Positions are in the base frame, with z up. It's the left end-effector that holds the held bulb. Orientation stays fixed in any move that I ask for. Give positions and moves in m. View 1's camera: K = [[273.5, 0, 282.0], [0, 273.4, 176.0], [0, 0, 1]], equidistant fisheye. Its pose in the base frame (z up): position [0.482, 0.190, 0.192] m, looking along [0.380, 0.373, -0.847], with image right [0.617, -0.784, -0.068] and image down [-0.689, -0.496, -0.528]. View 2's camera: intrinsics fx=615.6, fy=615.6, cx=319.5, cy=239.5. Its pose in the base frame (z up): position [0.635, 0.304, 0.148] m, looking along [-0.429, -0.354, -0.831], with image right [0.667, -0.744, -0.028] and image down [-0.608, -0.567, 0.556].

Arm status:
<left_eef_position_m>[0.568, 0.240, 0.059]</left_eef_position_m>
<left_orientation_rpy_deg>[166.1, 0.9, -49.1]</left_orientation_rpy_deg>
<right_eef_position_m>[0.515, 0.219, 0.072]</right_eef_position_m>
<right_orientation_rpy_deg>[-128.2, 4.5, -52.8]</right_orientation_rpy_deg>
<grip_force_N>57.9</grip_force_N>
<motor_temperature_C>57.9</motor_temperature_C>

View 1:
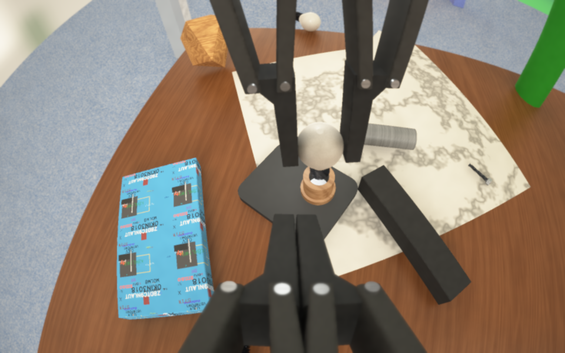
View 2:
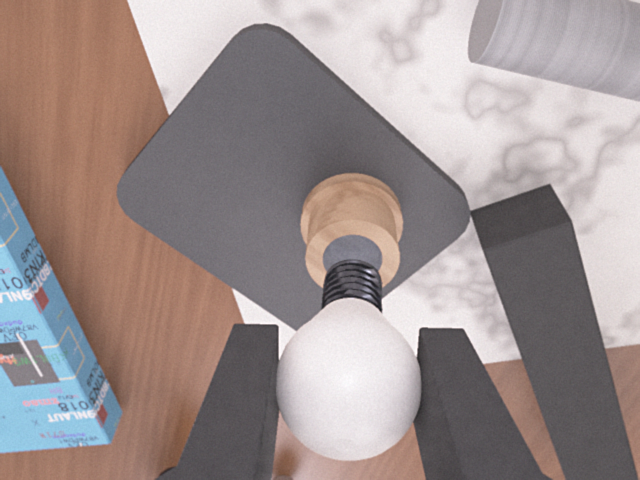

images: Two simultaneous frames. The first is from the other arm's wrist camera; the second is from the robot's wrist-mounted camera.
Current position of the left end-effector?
[0.568, 0.240, 0.059]

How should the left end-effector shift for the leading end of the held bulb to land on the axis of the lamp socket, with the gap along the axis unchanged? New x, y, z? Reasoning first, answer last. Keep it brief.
Now at [0.568, 0.240, 0.059]
Move by [0.001, 0.001, 0.000]
x: 0.568 + 0.001 = 0.569
y: 0.240 + 0.001 = 0.241
z: 0.059 + 0.000 = 0.059
So: [0.569, 0.241, 0.059]

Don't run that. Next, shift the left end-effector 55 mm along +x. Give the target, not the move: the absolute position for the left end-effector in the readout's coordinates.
[0.623, 0.240, 0.059]
